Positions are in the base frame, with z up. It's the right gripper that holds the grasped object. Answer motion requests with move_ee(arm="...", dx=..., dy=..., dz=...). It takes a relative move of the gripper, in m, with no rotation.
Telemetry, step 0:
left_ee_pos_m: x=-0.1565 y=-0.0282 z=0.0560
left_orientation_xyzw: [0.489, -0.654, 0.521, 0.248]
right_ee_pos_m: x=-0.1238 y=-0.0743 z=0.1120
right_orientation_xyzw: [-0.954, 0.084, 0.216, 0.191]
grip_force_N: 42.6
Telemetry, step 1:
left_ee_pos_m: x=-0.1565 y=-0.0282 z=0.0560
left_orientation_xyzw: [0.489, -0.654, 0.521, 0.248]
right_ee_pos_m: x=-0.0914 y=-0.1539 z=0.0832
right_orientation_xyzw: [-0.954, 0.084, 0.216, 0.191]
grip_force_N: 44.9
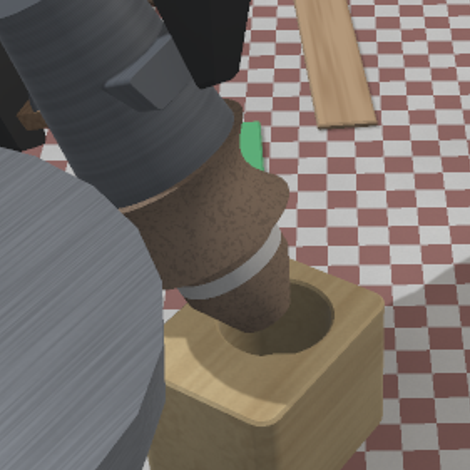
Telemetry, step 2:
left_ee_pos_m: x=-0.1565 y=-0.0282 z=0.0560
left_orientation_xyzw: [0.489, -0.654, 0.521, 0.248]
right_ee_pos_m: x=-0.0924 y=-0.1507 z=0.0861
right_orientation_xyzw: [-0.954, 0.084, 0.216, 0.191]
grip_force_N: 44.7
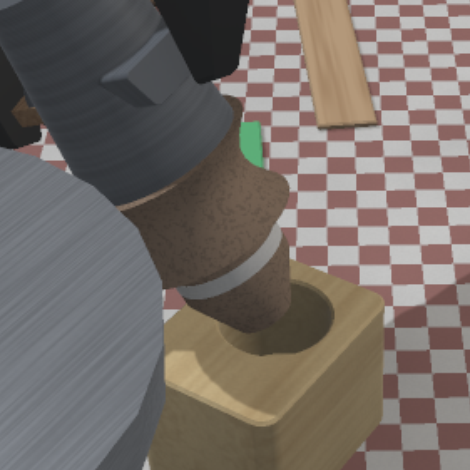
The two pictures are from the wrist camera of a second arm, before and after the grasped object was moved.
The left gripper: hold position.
move_ee(arm="left", dx=0.0000, dy=0.0000, dz=0.0000)

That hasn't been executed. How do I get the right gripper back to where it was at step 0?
move_ee(arm="right", dx=-0.0314, dy=0.0764, dz=0.0259)
